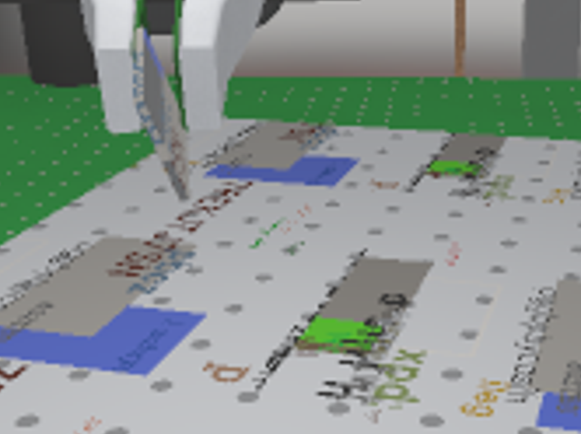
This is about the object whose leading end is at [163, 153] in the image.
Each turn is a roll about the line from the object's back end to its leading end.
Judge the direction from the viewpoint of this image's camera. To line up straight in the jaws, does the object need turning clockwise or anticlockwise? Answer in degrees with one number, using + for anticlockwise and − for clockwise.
-15.9
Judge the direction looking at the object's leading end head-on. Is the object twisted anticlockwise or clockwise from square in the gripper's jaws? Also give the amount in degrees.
Anticlockwise, 15.9°
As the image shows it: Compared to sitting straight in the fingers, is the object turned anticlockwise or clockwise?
Anticlockwise
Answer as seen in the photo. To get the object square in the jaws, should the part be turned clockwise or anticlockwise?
Clockwise
